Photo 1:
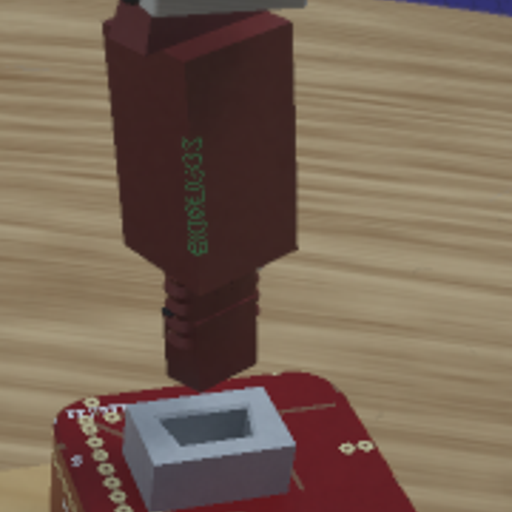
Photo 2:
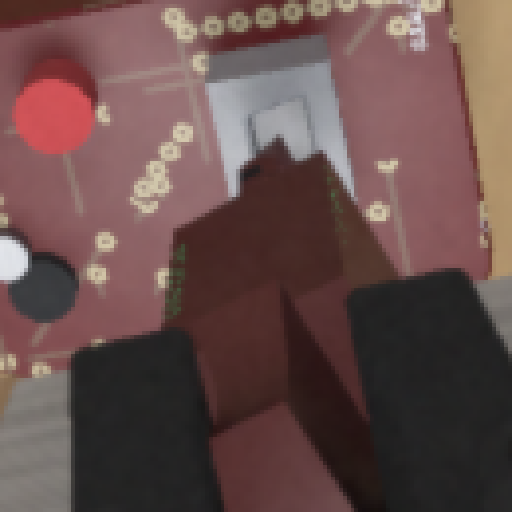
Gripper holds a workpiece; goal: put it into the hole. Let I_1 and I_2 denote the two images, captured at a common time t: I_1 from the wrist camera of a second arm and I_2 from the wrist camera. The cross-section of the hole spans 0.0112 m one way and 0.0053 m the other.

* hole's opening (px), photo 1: [210, 424]
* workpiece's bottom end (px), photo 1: [215, 369]
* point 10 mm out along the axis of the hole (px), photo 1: [219, 356]
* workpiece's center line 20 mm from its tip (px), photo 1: [209, 220]
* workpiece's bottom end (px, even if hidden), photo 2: [286, 194]
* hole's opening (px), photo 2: [284, 158]
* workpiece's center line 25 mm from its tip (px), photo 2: [295, 302]
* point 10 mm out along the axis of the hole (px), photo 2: [287, 205]
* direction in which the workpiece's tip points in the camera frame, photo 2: [0.11, -0.23, 0.97]
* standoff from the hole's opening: 8.1 mm
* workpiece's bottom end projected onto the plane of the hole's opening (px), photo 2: [284, 156]
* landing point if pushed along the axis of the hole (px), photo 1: [209, 424]
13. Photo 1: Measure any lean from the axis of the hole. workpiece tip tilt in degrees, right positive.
7
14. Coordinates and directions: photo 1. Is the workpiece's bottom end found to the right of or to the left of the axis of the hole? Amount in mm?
0.2 mm left
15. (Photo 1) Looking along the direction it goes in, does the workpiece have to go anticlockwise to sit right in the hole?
No
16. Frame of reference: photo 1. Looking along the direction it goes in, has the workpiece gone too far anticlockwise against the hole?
Yes
